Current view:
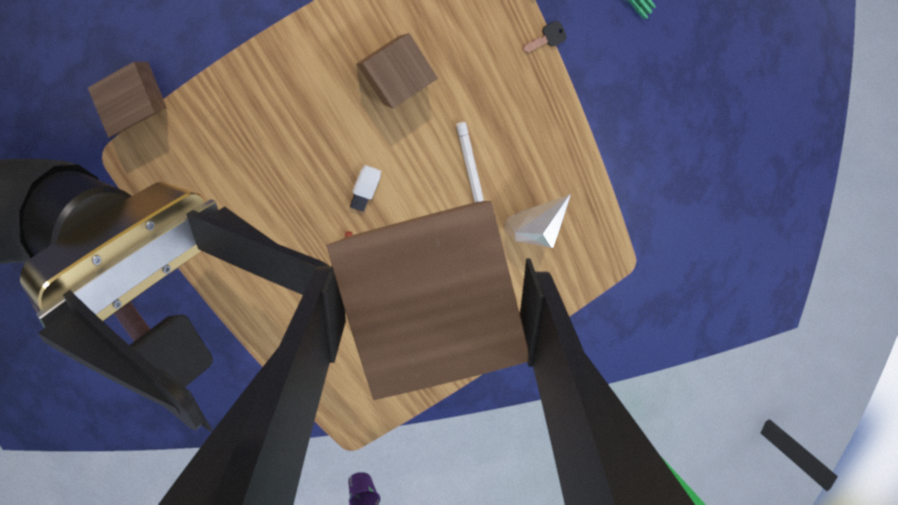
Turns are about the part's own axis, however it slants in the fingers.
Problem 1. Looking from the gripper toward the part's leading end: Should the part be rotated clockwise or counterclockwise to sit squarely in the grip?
clockwise
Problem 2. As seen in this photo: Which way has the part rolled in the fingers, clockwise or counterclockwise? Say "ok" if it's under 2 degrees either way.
counterclockwise
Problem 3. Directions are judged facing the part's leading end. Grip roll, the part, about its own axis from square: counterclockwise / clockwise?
clockwise
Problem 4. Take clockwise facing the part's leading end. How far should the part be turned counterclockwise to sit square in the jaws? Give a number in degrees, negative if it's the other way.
+16
